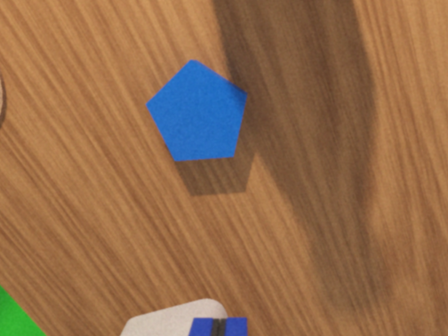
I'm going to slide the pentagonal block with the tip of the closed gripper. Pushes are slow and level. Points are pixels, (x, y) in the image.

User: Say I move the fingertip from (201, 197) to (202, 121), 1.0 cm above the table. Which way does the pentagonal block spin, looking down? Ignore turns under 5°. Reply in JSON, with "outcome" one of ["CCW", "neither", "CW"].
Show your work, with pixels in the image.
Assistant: In the image, it goes mostly up.
The center of mass is at (201, 114).
The push's line passes through the center of mass.
Pushing up, through the center of mass, slides it with almost no turn.
Answer: {"outcome": "neither"}
